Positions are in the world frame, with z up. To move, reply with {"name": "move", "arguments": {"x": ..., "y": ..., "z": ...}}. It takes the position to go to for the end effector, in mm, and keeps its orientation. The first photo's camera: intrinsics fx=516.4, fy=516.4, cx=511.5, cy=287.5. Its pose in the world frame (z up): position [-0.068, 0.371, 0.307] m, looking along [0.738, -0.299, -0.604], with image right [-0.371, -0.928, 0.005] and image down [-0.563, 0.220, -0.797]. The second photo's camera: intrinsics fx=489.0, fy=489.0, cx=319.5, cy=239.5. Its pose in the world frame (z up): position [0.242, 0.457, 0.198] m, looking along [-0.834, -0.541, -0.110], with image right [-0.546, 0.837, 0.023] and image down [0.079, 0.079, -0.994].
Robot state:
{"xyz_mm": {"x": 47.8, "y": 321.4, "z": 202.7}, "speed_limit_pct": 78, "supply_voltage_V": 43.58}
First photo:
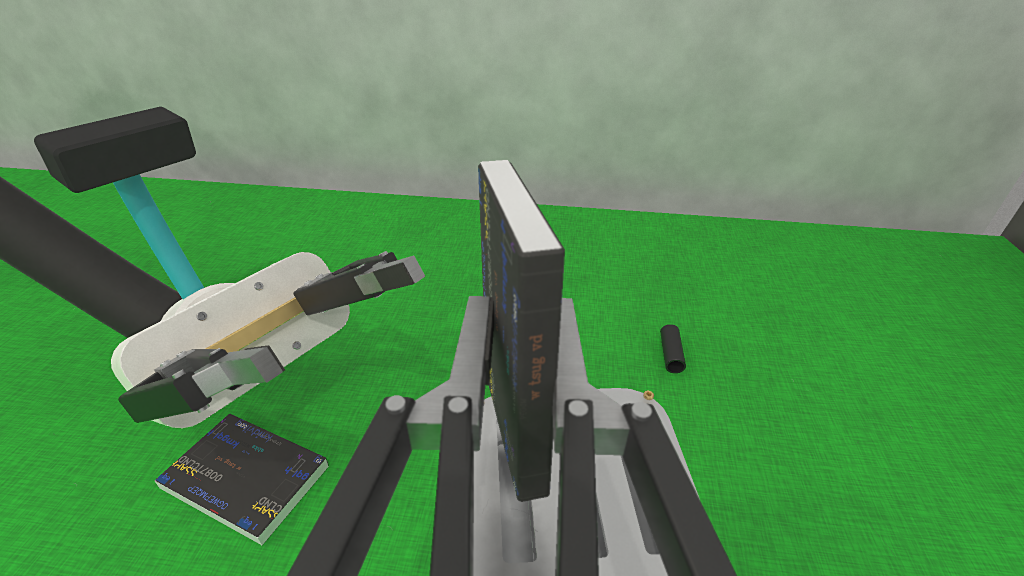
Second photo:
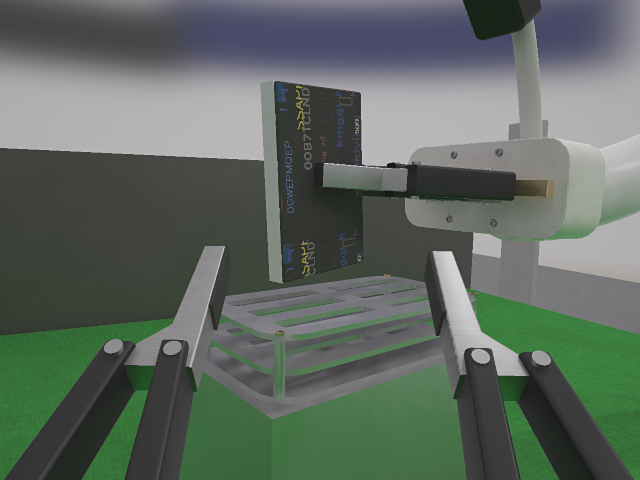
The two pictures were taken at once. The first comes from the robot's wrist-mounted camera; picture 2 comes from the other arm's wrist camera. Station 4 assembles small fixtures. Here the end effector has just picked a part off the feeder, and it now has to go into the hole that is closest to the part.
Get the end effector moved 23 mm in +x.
{"name": "move", "arguments": {"x": 70.8, "y": 321.4, "z": 202.7}}
